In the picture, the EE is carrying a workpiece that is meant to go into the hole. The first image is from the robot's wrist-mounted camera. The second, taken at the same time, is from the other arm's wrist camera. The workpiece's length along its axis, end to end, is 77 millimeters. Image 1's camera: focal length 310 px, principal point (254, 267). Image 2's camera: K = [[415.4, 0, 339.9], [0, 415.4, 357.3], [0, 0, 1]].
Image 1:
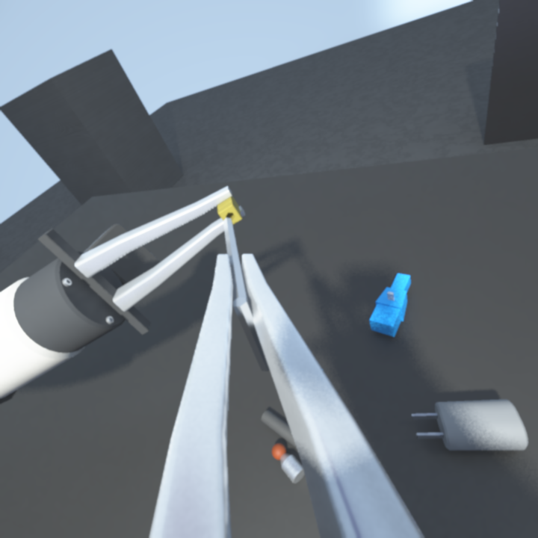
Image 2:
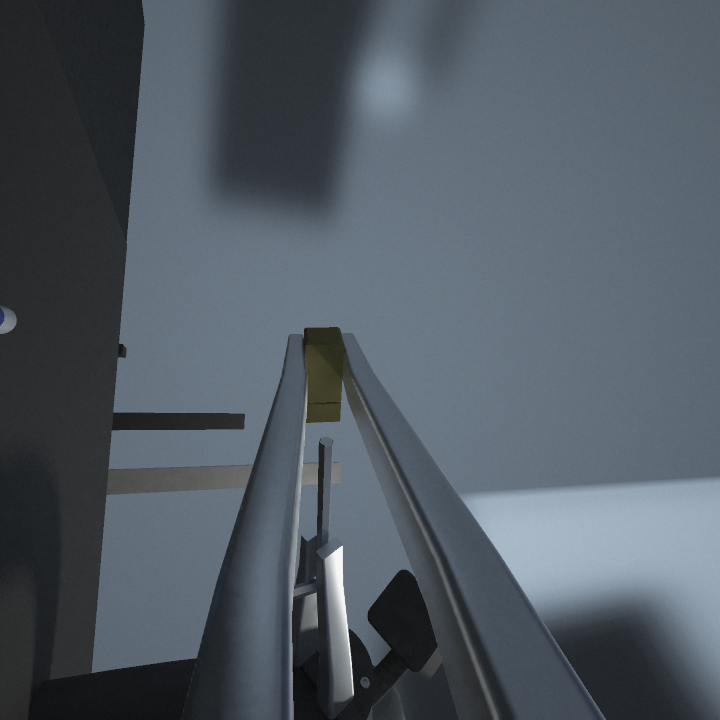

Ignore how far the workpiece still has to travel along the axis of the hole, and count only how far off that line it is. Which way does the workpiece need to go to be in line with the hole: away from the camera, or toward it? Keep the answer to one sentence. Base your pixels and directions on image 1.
It needs to go away from the camera.
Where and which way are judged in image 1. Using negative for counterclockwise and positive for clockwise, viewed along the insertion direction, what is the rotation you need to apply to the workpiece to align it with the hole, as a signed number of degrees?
-13°
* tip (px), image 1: (227, 221)
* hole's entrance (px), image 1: (230, 216)
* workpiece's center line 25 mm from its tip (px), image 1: (231, 241)
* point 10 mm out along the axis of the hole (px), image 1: (231, 223)
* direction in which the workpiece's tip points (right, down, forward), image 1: [-0.13, -0.47, 0.87]
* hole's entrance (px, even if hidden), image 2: (321, 413)
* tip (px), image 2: (326, 441)
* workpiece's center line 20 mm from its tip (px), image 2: (324, 487)
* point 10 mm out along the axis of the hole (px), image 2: (320, 438)
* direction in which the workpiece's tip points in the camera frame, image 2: [0.04, -0.86, -0.51]
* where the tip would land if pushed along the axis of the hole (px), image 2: (327, 415)
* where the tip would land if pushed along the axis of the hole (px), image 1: (226, 215)
